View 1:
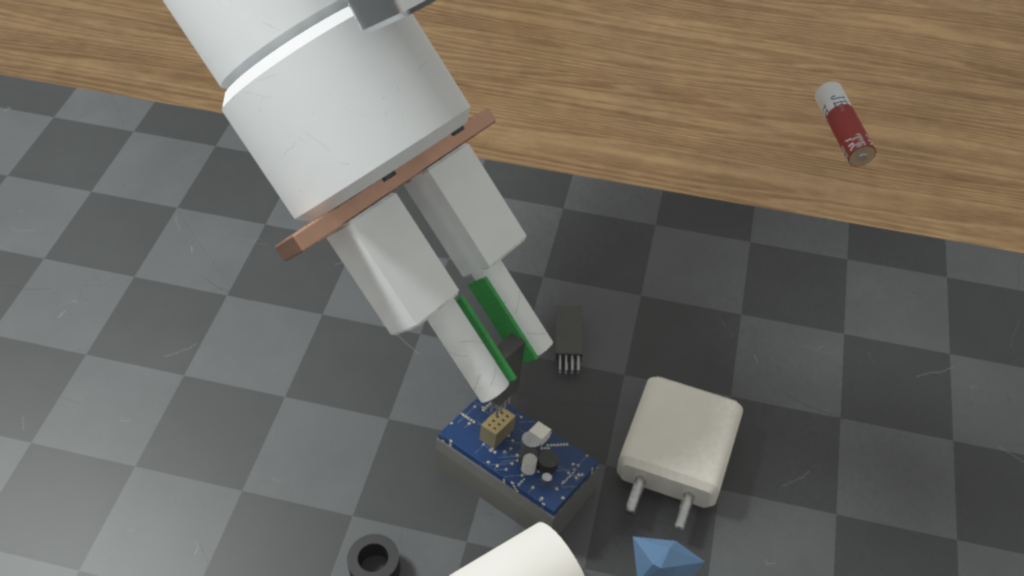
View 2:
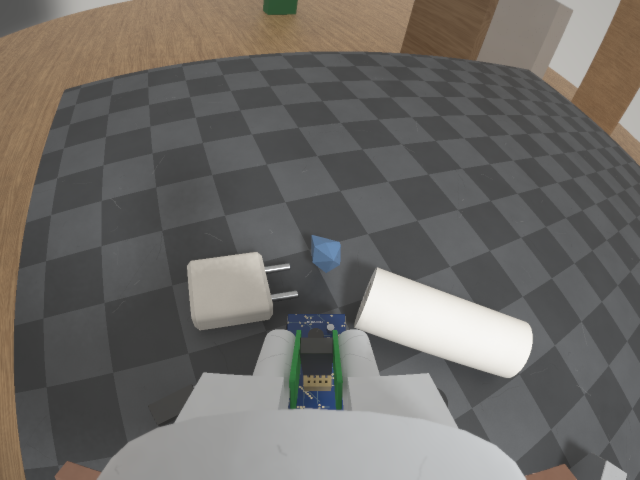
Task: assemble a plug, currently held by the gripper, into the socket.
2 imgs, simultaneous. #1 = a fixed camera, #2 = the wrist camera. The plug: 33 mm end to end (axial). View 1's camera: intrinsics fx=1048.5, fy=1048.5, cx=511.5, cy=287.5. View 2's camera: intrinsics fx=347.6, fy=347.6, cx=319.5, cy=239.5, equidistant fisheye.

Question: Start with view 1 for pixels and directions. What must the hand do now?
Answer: It's lined up and straight, so push it straight in.
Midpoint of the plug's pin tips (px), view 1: (500, 407)
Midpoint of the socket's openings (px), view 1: (498, 420)
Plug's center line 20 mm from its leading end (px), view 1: (505, 371)
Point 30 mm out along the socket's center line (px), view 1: (506, 366)
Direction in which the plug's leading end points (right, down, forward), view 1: [-0.10, 0.72, 0.68]
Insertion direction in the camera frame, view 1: [-0.10, 0.72, 0.69]
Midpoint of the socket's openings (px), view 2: (317, 378)
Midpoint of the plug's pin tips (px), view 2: (317, 374)
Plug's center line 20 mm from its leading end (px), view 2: (316, 358)
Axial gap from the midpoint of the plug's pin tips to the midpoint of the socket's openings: 7.5 mm
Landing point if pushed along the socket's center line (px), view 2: (317, 378)
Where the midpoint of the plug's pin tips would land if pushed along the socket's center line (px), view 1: (498, 420)
